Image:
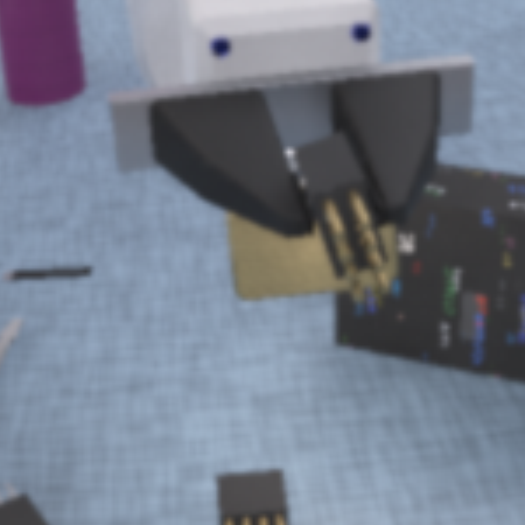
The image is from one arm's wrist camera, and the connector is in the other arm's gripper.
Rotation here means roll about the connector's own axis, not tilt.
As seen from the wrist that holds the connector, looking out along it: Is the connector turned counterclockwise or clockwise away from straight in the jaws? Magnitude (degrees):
Clockwise, 15 degrees
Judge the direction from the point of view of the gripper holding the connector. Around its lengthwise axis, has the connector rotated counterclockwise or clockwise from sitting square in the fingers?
Clockwise
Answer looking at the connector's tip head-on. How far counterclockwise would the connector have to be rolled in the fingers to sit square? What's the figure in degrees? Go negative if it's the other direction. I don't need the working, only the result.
-15
